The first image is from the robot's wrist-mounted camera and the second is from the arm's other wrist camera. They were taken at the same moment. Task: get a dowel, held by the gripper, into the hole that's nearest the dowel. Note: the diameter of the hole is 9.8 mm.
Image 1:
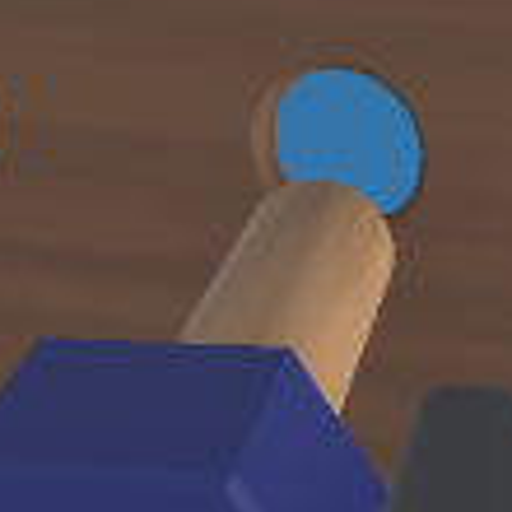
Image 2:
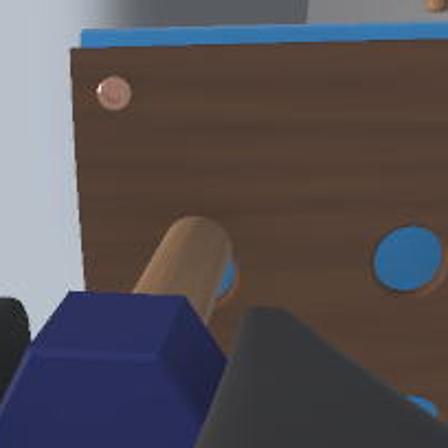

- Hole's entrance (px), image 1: [338, 151]
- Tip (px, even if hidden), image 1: [322, 244]
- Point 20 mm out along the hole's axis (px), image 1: [208, 265]
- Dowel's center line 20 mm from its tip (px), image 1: [259, 375]
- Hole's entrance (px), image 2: [198, 274]
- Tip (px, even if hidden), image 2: [199, 246]
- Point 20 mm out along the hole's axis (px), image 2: [203, 336]
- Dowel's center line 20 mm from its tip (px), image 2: [170, 307]
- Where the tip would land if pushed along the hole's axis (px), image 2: [198, 239]
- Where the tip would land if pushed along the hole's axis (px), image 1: [337, 229]

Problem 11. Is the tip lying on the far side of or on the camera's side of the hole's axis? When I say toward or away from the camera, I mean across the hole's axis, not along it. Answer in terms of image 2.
Camera's side

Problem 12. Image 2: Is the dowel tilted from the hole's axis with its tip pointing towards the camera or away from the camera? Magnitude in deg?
0°

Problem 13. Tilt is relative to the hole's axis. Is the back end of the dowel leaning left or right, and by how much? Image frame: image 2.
Left, 11°
